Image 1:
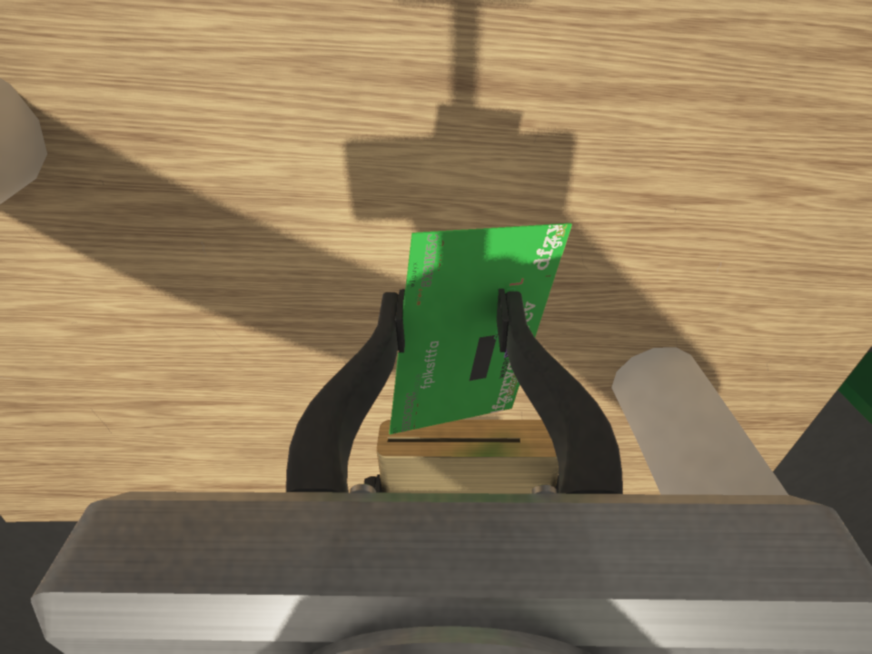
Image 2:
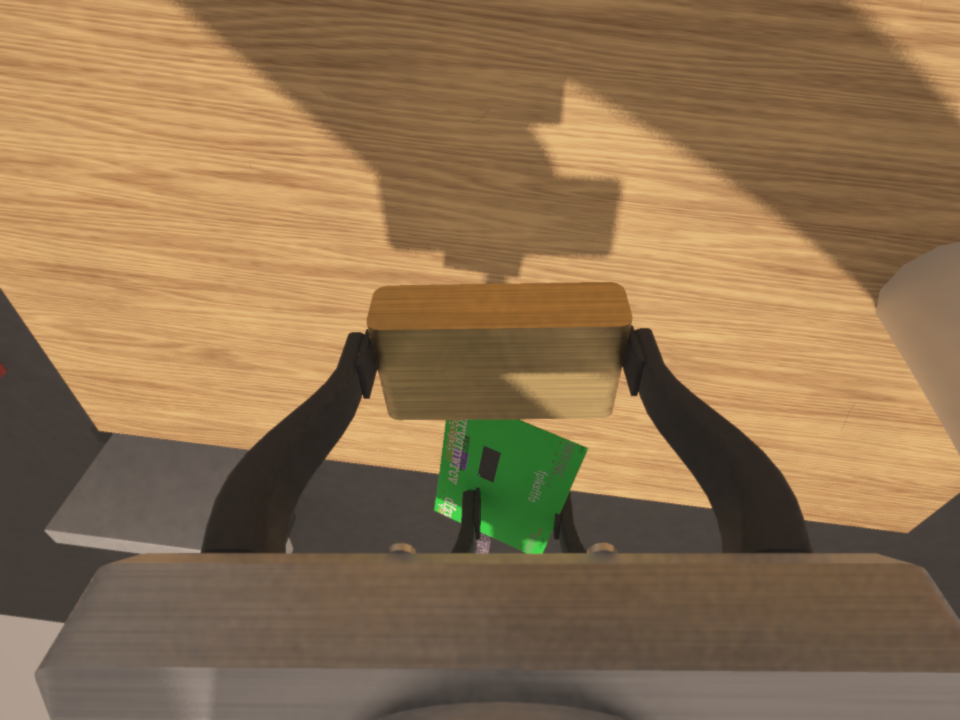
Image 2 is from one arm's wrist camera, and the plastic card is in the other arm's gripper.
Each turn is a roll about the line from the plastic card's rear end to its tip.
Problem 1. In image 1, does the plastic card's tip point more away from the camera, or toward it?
Away
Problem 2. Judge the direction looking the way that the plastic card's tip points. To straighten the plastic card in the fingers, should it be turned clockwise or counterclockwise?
Clockwise
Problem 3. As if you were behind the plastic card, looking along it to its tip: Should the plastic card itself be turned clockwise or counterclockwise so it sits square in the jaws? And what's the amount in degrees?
Clockwise, 23°
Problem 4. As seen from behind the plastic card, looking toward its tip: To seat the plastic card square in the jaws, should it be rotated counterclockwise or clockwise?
Clockwise
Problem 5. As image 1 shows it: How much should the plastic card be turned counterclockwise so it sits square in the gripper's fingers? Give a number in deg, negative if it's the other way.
-23
